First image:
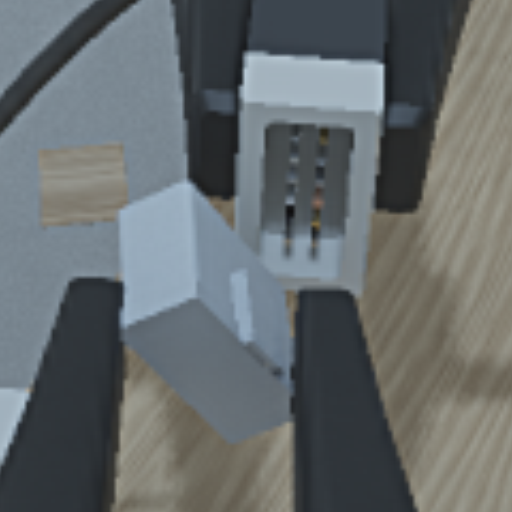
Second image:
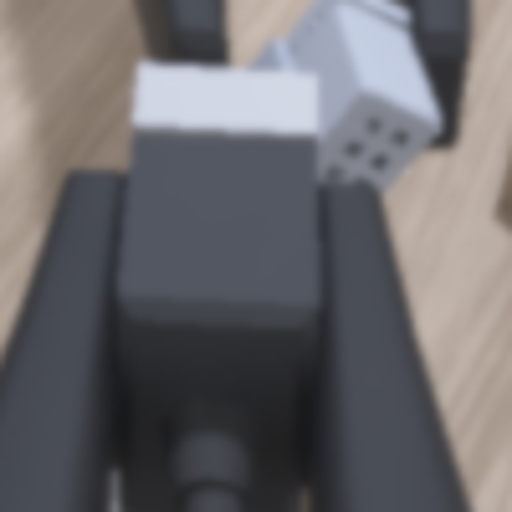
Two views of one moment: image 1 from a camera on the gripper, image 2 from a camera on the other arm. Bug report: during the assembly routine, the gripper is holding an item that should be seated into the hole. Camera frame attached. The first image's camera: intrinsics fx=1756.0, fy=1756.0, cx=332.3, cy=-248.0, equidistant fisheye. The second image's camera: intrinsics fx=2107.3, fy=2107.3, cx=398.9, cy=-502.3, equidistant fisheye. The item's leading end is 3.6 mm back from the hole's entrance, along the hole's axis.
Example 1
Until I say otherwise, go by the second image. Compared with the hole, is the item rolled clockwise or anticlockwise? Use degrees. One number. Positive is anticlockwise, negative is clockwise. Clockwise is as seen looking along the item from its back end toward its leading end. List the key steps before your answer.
Across its leading end, its midline runs from [272, 270] to [406, 106]
Matched to the hole, that would run from [332, 279] to [345, 95]
So it's rolled about 32° anticlockwise
=> 32
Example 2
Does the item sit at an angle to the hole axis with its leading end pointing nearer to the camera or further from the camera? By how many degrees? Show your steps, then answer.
Leading end at [338, 190]
10 mm back along its center line: [315, 114]
If it were straight, that would be at [336, 105]
The difference has a component of 7.9 px further from the camera
At about 9.33 px/mm, that's 7.9 / 9.33 = 0.8 mm
Its back end leans asin(0.8 / 10) = 5° that way, so its leading end points nearer to the camera
=> 5° nearer
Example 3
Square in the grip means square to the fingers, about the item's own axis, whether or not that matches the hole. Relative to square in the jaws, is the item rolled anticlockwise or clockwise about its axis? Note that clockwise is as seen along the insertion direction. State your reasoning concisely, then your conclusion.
Across its leading end, its midline runs from [272, 270] to [406, 106]
Square in the fingers, that would run from [331, 279] to [345, 95]
So it's rolled about 32° anticlockwise
=> Anticlockwise
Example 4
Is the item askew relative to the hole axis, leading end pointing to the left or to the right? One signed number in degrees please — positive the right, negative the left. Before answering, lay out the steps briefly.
Leading end at [338, 190]
10 mm back along its center line: [315, 114]
If it were straight, that would be at [336, 105]
The difference has a component of 21.2 px to the left
At about 12.58 px/mm, that's 21.2 / 12.58 = 1.7 mm
Its back end leans asin(1.7 / 10) = 10° that way, so its leading end points to the right
=> 10
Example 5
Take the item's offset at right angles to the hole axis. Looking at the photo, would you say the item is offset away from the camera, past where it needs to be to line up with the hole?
Yes
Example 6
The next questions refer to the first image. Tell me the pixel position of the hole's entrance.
[304, 203]
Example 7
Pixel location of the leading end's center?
[203, 250]
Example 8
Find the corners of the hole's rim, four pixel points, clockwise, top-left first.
[265, 120], [355, 127], [340, 279], [256, 273]
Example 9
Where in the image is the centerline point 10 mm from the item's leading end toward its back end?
[211, 334]
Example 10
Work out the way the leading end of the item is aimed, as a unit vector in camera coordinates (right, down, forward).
[-0.12, -0.52, 0.84]
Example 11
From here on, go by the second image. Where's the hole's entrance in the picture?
[223, 183]
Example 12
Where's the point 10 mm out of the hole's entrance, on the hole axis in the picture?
[227, 95]
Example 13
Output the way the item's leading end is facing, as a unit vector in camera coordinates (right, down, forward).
[0.21, 0.34, -0.92]
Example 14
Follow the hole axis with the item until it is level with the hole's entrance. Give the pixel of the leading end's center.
[339, 223]
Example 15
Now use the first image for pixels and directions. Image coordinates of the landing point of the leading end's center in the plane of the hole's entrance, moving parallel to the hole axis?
[206, 224]
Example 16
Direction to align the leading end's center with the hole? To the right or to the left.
Right
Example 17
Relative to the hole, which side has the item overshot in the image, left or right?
Left
